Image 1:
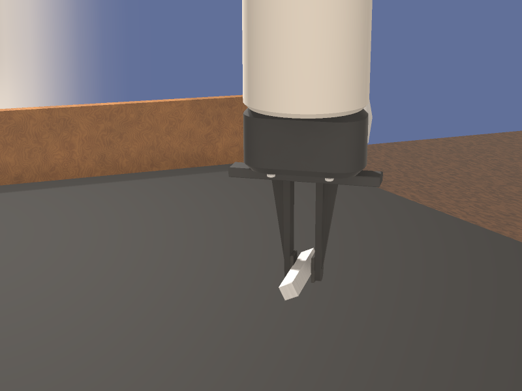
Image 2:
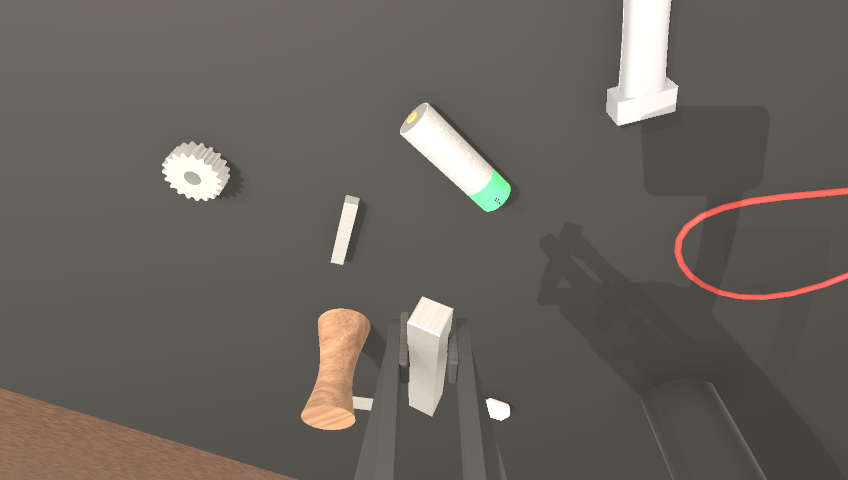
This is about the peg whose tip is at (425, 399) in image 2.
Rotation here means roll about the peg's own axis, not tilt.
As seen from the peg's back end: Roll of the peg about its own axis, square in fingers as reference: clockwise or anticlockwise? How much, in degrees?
25° clockwise
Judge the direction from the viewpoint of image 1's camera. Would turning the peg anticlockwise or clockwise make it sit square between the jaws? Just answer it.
Clockwise
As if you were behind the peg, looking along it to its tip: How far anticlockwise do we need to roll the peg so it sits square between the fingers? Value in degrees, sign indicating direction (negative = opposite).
25
